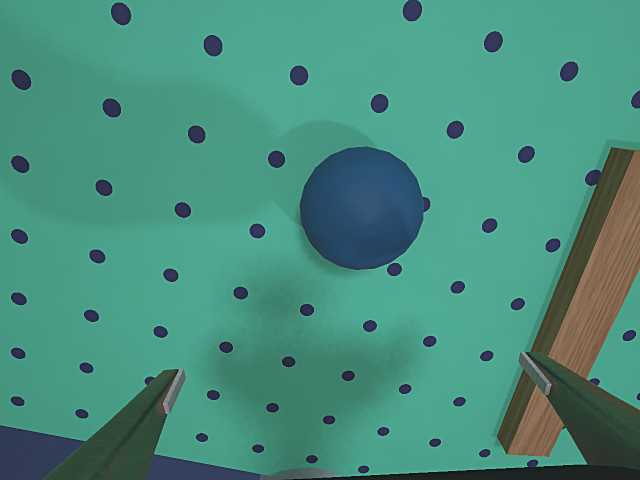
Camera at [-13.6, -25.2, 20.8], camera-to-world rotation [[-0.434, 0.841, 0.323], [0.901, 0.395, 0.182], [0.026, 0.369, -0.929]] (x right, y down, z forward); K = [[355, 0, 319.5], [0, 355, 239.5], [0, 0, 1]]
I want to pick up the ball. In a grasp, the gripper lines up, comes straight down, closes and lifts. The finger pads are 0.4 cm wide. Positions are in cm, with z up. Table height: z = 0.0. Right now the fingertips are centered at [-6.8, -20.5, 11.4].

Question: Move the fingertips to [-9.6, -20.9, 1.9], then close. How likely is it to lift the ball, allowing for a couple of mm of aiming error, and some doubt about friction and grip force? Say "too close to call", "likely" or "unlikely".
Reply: likely
